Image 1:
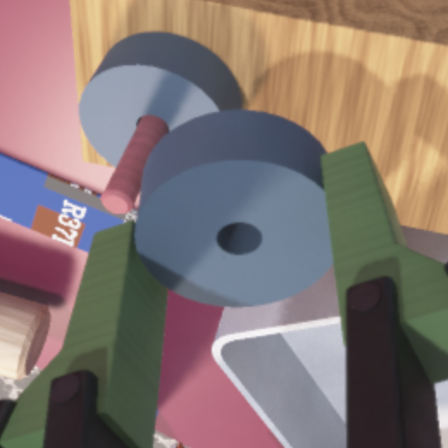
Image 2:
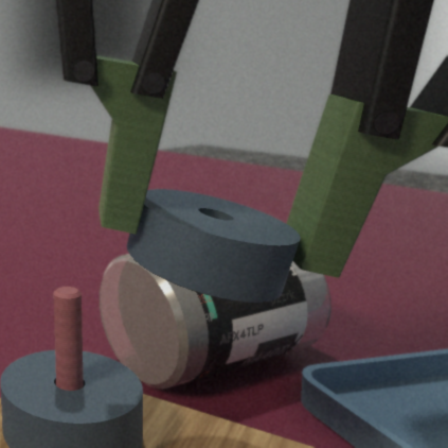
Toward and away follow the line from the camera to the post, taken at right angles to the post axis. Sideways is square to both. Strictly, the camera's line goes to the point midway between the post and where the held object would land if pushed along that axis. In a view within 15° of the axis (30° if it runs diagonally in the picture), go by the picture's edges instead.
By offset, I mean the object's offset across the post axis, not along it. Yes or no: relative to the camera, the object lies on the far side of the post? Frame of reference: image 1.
No

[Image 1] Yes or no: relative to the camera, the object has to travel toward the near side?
No

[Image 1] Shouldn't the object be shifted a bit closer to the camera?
No

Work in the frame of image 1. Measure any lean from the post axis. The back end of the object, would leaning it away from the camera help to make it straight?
Yes

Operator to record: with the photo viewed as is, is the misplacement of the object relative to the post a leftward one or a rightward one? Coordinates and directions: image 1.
Rightward

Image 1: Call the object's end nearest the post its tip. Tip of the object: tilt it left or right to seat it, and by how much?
Right by 12°

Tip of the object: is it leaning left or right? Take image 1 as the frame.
Left.
